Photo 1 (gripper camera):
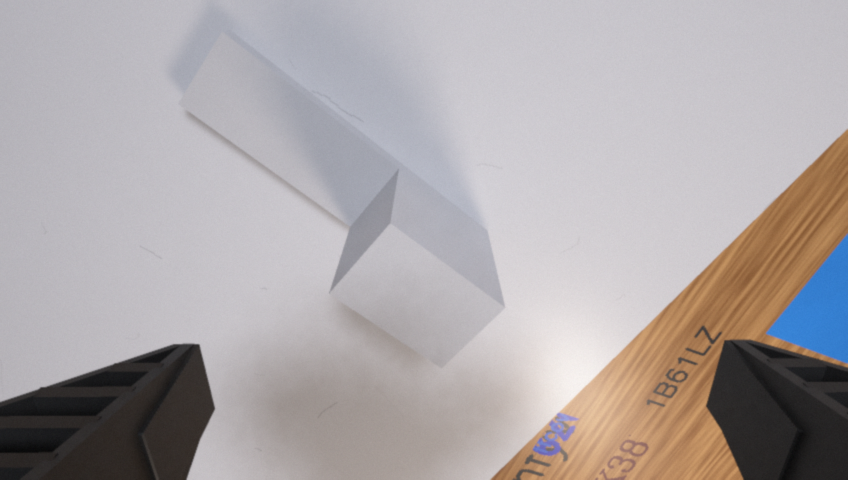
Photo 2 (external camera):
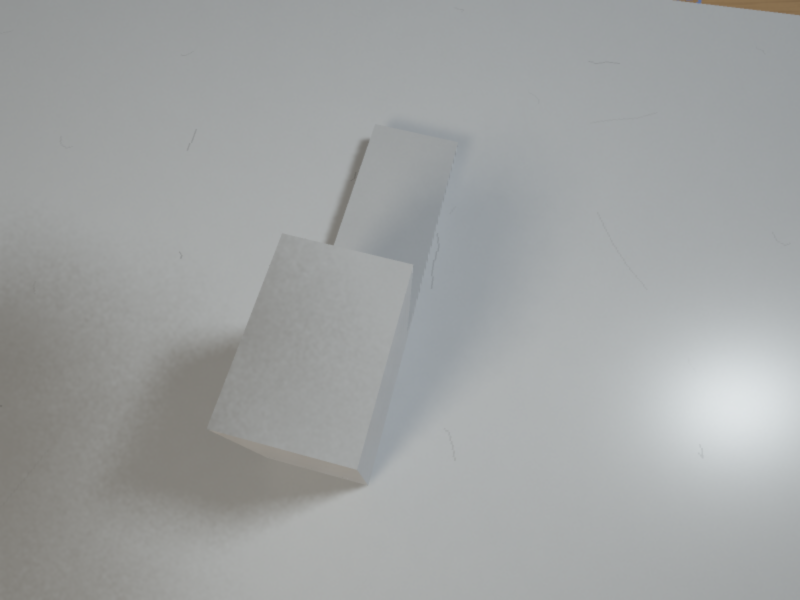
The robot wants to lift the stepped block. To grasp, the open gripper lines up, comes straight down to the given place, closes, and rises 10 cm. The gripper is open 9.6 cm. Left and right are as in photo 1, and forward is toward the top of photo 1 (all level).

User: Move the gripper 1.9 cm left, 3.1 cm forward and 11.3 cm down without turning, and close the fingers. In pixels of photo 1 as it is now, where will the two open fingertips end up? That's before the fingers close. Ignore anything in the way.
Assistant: [256, 95] and [526, 92]

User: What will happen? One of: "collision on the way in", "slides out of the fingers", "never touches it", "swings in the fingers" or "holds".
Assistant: never touches it
